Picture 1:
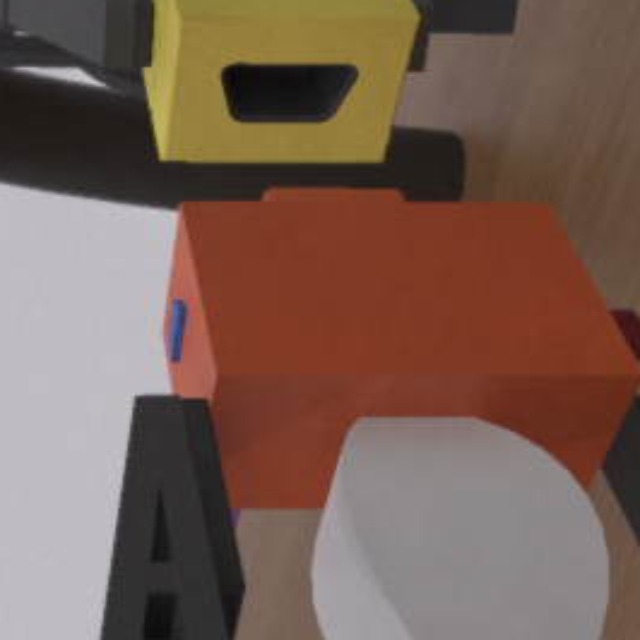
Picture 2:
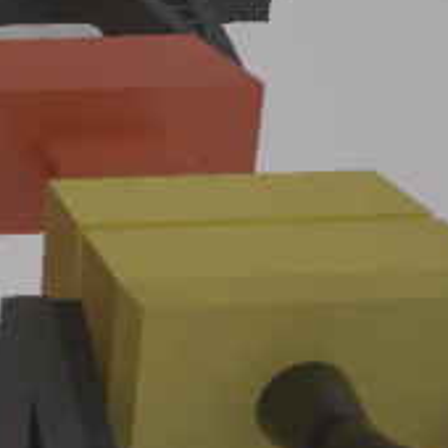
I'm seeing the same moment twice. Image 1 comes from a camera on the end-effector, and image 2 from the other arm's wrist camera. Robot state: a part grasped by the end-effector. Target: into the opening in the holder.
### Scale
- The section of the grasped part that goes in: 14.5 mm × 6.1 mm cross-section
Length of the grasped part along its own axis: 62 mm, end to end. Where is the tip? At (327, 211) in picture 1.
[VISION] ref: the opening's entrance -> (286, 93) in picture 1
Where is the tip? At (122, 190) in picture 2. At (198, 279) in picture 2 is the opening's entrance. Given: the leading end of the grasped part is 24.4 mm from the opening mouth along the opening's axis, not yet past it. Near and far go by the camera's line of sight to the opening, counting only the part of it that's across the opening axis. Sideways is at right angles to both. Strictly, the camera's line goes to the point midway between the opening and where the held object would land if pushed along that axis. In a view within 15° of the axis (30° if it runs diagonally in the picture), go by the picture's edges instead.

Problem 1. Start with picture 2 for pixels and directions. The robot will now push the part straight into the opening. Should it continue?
Yes. It's lined up and straight, so slide it straight in.
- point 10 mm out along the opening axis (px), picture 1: (301, 138)
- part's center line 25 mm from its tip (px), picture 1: (381, 369)
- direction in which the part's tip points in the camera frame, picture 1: [-0.02, -0.69, 0.72]
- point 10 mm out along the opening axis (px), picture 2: (164, 238)
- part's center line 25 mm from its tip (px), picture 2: (65, 124)
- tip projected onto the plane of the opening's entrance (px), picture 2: (198, 281)
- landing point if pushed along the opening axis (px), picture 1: (285, 94)
